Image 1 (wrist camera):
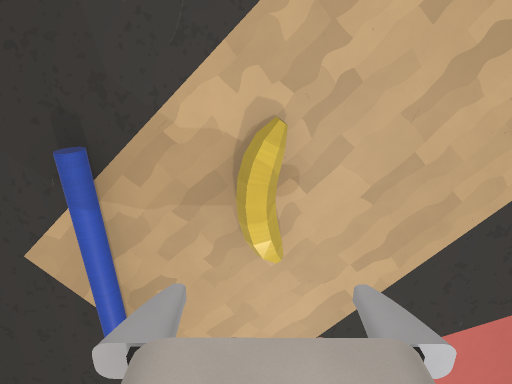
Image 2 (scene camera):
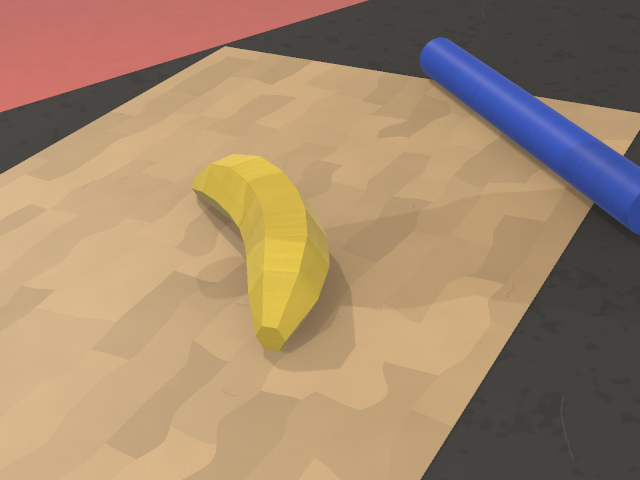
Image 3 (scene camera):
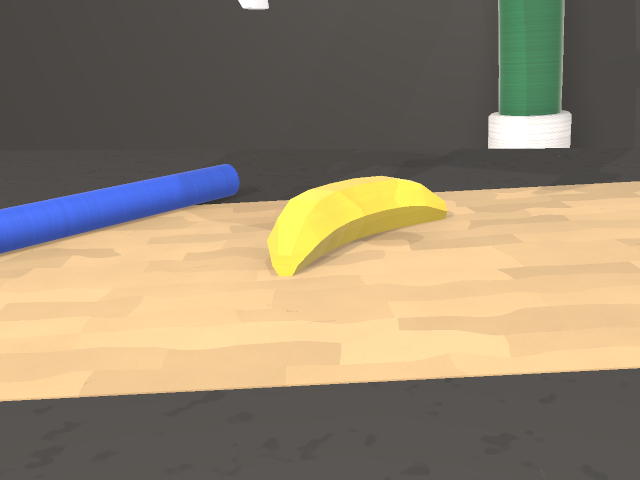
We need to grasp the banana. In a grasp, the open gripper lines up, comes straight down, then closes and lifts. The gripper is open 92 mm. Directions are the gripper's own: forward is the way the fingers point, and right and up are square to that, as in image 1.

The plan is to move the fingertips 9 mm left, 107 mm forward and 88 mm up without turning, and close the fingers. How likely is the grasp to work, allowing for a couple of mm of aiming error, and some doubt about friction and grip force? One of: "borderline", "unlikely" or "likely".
unlikely
